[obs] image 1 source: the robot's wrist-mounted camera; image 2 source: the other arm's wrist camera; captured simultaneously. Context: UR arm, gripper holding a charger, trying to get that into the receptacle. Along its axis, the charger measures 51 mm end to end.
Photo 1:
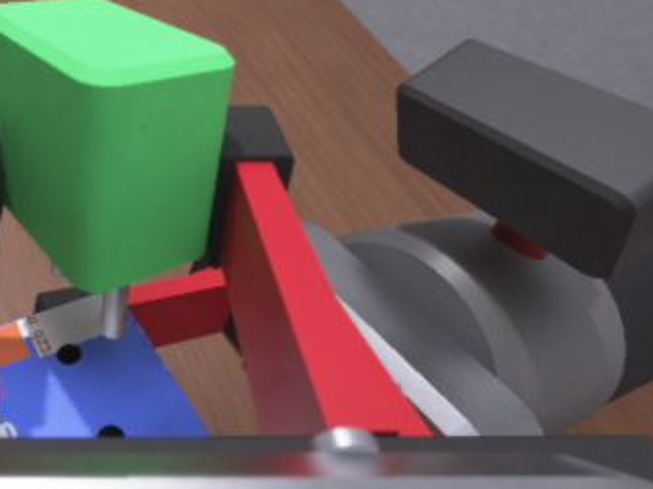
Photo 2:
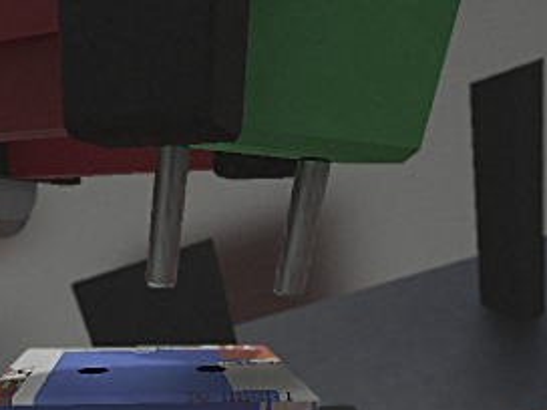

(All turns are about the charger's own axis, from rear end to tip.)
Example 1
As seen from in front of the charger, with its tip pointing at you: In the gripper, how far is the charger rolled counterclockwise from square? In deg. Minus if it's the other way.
-31
